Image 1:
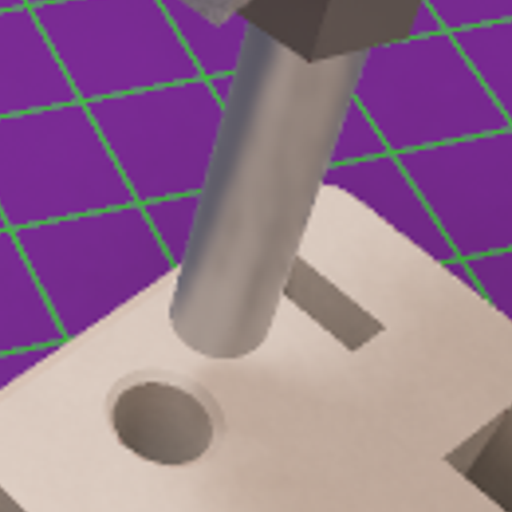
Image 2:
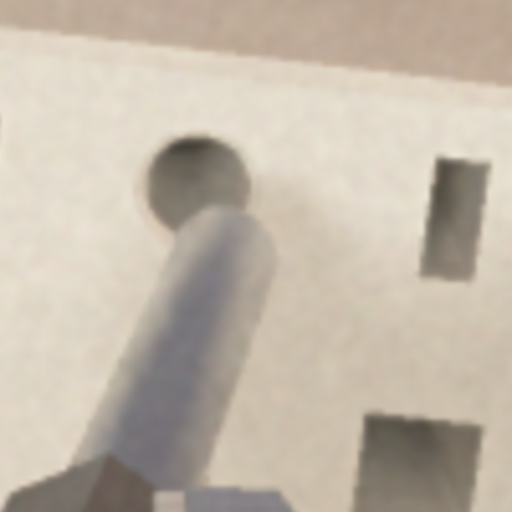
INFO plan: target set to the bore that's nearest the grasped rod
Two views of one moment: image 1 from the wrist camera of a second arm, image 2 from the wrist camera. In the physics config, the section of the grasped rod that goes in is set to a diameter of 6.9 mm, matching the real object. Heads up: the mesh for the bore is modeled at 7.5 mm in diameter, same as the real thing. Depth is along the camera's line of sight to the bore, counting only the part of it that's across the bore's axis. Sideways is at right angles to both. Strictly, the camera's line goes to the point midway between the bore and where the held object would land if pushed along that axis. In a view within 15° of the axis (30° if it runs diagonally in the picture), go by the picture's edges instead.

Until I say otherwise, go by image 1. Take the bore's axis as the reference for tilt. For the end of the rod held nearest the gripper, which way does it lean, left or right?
left
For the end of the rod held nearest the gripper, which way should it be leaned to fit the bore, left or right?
right
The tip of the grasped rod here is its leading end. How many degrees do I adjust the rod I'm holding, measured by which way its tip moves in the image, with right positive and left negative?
-3.8°
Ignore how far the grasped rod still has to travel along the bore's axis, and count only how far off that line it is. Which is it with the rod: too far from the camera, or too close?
Too far from the camera, 1.1 mm.
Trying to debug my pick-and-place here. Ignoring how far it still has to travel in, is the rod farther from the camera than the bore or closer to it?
Farther
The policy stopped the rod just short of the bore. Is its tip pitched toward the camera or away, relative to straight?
Its tip is pitched away from the camera.
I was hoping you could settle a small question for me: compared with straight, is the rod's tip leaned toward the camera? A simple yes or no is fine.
No
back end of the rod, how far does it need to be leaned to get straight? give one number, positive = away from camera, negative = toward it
+11.5°
